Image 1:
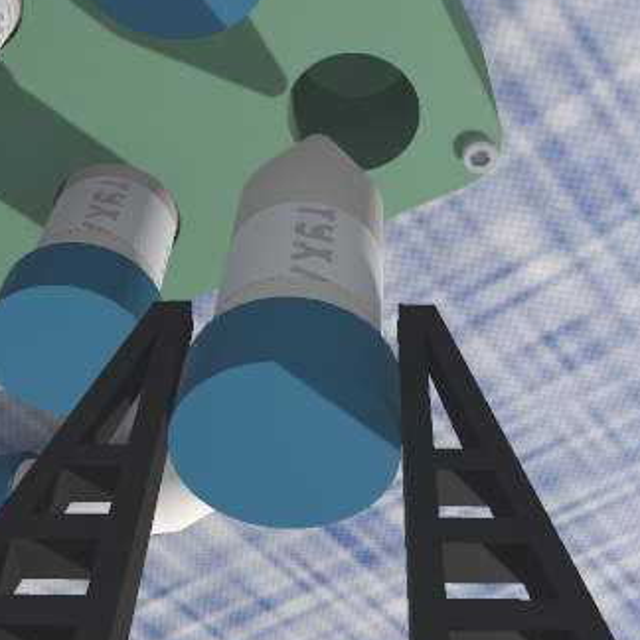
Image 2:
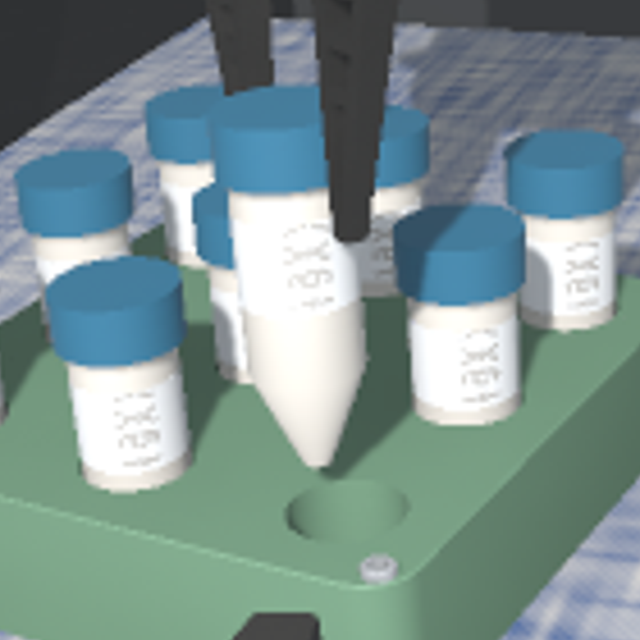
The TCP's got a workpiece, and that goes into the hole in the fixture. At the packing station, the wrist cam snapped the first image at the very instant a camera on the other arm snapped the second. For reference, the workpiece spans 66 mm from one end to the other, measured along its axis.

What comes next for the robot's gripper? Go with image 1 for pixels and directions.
Shift the workpiece 5.3 mm right and 2.1 mm toward the camera. Then push it straight in.
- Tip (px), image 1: (318, 148)
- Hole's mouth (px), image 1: (353, 114)
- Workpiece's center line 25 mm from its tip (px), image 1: (308, 236)
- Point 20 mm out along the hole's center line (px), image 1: (351, 175)
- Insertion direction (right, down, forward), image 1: [0.00, -0.52, 0.85]
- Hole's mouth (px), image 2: (346, 510)
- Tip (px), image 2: (318, 460)
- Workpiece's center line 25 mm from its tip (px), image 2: (304, 331)
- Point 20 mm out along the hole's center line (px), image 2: (337, 410)
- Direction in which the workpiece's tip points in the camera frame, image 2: [-0.01, 0.89, 0.45]
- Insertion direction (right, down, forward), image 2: [-0.03, 0.89, 0.46]
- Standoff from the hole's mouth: 8.5 mm
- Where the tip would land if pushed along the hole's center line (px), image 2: (322, 502)
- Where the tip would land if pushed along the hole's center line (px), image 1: (320, 123)

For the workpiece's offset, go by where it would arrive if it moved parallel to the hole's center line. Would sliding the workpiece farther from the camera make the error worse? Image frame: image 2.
Yes

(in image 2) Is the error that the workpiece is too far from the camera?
Yes
